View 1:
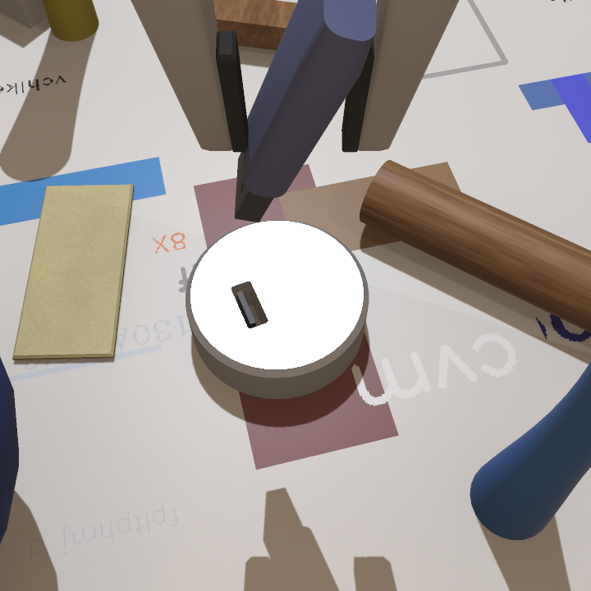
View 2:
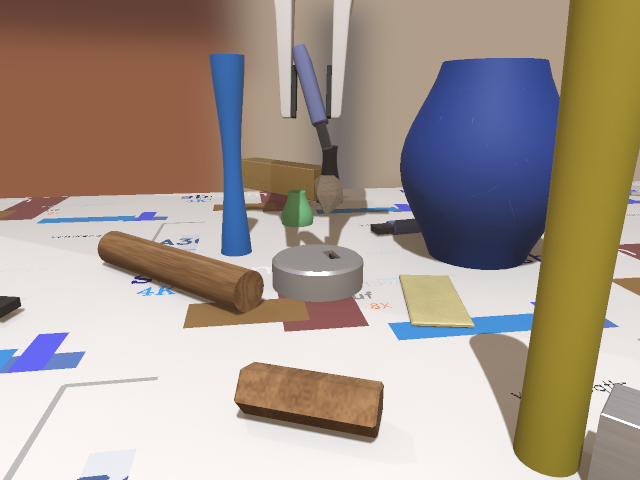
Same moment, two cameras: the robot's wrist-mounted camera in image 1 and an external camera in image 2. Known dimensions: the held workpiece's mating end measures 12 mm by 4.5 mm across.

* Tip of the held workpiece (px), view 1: (248, 190)
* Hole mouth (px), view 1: (249, 304)
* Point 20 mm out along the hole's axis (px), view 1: (244, 259)
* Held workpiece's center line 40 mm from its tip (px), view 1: (323, 46)
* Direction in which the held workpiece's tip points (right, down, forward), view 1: [-0.29, 0.31, 0.90]
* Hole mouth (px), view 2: (331, 254)
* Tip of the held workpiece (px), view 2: (327, 148)
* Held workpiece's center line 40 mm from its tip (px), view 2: (304, 67)
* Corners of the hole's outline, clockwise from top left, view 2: (322, 251), (332, 250), (340, 258), (330, 259)
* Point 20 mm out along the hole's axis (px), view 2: (331, 216)
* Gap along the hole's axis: 53 mm
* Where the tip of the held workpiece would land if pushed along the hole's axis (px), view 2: (326, 250)
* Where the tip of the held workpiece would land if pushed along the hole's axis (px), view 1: (261, 330)

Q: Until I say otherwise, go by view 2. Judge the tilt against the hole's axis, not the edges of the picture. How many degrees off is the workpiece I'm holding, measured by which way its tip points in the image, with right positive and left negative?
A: 16°

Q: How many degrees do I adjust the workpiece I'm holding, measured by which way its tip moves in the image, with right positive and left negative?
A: -16°

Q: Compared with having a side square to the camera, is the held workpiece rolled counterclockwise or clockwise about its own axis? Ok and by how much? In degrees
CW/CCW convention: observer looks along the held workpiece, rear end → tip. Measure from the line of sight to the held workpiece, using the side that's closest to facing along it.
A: Clockwise, 4°

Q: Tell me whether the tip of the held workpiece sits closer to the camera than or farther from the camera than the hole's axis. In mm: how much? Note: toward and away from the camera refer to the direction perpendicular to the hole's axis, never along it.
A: Farther, 7 mm

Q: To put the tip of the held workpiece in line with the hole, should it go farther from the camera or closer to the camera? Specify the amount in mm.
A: Closer, 7 mm

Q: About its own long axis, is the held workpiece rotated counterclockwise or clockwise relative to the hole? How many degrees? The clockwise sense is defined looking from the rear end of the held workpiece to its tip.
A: Clockwise, 23°

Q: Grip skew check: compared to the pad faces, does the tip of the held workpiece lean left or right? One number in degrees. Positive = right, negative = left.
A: +17

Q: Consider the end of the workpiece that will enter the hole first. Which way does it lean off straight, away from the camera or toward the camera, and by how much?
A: Toward the camera, 13°

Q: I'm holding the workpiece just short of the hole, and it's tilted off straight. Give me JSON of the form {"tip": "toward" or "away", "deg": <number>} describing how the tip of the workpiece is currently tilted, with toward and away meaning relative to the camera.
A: {"tip": "toward", "deg": 13}

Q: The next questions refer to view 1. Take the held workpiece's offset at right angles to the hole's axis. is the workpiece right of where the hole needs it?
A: yes

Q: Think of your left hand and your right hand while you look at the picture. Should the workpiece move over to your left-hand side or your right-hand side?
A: It should move over to the left-hand side.
